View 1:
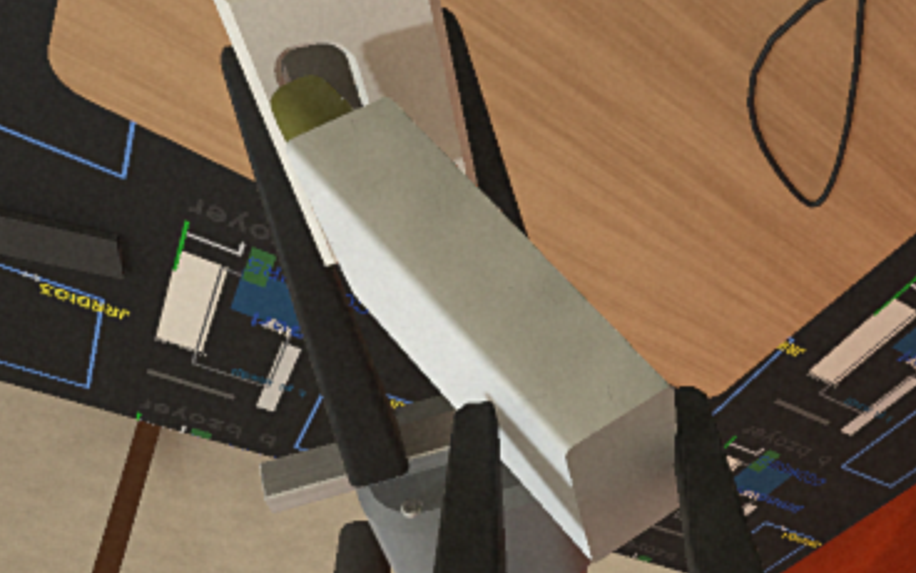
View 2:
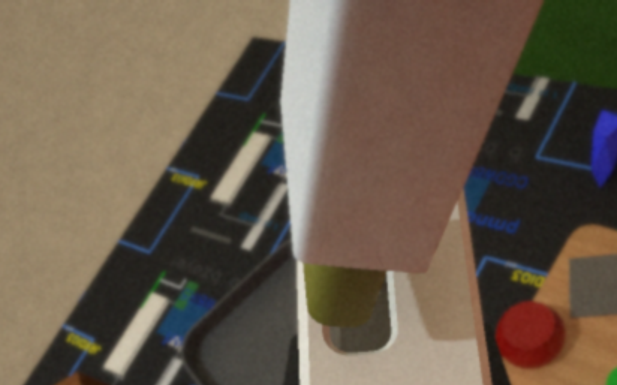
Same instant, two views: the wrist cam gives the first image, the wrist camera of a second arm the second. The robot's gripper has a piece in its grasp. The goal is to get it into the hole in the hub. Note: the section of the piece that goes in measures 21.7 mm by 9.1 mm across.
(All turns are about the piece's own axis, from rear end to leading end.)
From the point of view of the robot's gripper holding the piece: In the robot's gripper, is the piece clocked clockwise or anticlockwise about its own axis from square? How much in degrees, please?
5° anticlockwise

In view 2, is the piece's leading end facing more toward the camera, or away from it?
away
